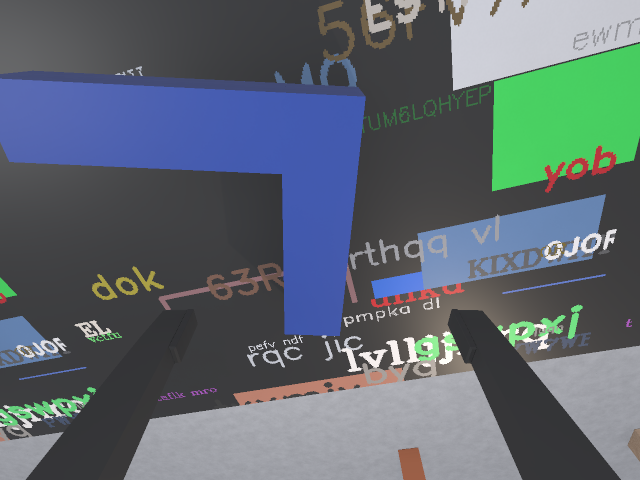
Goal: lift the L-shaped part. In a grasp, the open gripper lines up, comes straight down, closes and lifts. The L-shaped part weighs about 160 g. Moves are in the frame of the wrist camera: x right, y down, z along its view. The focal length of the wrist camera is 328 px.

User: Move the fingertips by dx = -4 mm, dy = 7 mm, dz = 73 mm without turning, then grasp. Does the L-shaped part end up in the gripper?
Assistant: Yes.
